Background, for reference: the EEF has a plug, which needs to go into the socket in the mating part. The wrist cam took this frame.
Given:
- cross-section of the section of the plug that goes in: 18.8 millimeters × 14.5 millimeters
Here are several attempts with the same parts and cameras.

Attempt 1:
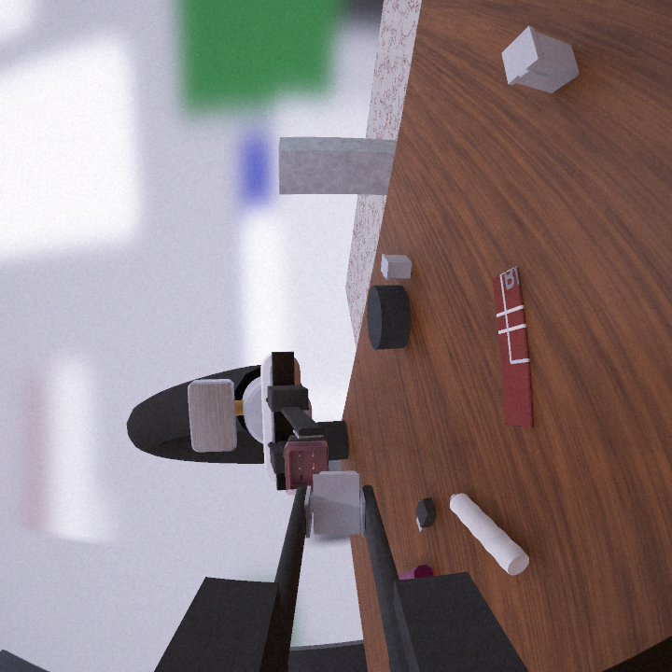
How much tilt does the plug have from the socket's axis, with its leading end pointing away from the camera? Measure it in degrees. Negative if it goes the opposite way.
+13
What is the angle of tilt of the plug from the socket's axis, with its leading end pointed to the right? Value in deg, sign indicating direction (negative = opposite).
+4
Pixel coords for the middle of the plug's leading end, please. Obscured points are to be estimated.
(338, 495)
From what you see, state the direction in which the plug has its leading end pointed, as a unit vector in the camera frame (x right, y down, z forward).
[0.04, 0.25, 0.97]

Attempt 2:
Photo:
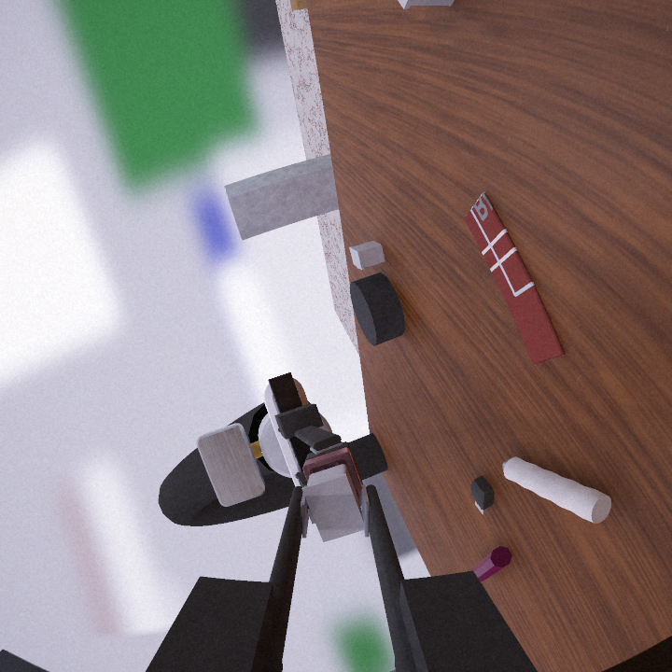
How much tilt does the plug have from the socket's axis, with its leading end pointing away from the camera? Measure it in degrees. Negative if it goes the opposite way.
0
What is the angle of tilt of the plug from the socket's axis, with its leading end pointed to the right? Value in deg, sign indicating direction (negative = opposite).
0
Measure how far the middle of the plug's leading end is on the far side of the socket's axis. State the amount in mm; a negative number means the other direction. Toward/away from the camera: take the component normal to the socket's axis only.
+0.3
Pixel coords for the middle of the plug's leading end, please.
(335, 491)
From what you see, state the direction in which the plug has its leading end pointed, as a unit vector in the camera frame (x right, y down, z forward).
[0.01, 0.09, 1.00]

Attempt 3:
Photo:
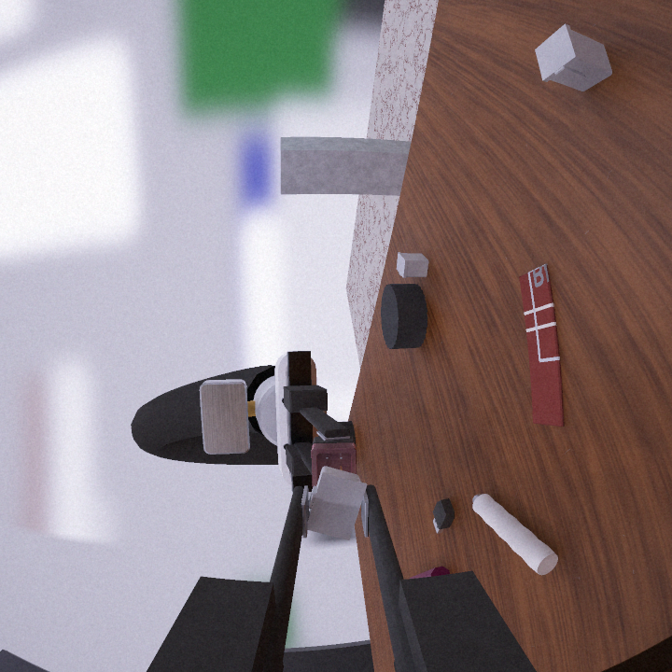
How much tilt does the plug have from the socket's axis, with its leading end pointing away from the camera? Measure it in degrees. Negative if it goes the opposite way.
+8
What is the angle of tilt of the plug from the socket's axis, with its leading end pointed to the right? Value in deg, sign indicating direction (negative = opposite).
-1
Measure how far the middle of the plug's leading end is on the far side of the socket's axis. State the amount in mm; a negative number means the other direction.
0.0
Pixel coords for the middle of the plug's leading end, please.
(334, 493)
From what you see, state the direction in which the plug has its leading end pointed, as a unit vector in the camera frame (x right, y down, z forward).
[-0.03, 0.17, 0.98]
